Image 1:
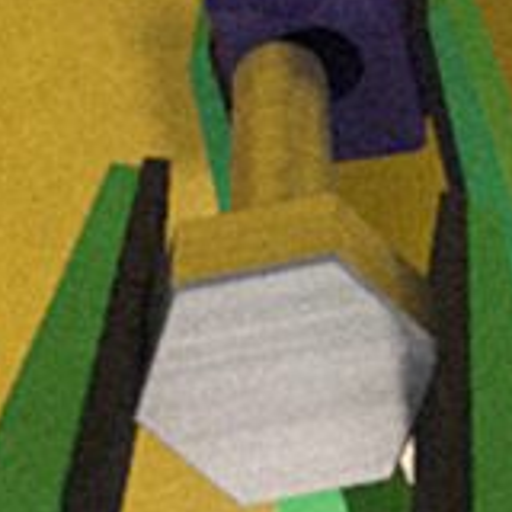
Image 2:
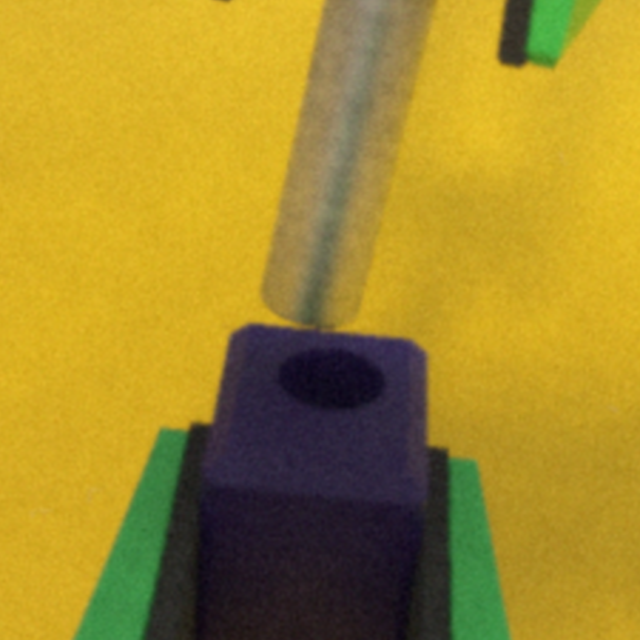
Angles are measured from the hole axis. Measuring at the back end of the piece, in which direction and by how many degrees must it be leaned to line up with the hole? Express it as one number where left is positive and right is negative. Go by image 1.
+4.5°

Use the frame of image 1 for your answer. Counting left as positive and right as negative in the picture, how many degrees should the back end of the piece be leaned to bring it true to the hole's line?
4.5°

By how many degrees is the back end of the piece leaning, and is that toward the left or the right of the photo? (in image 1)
4.5°, toward the right.

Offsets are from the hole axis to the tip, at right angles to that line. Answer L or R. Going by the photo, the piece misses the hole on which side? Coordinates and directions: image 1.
L

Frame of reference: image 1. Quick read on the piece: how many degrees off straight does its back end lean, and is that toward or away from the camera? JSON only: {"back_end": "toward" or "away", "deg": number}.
{"back_end": "toward", "deg": 9.3}

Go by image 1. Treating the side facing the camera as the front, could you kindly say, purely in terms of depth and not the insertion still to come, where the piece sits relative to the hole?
In front of it

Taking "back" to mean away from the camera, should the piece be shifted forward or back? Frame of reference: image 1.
back

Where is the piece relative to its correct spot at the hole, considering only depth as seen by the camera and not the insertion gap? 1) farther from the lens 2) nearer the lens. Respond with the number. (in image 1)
2
